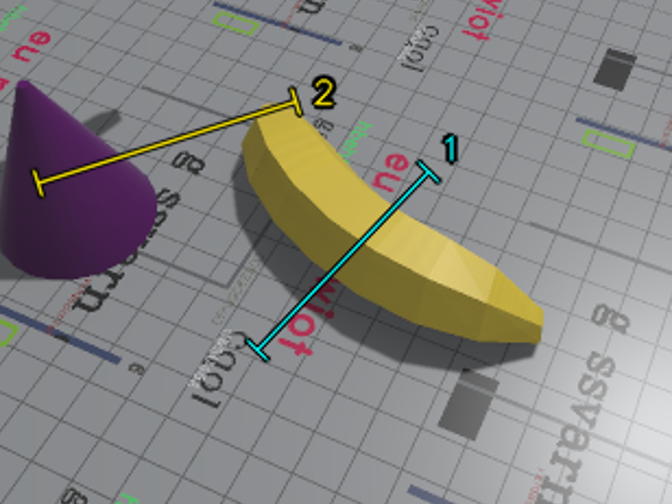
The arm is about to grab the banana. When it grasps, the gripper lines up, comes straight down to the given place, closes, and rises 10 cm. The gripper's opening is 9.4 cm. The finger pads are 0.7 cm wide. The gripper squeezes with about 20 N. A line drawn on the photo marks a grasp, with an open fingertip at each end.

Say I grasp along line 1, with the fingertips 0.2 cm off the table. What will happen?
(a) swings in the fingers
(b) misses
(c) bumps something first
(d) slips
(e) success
e
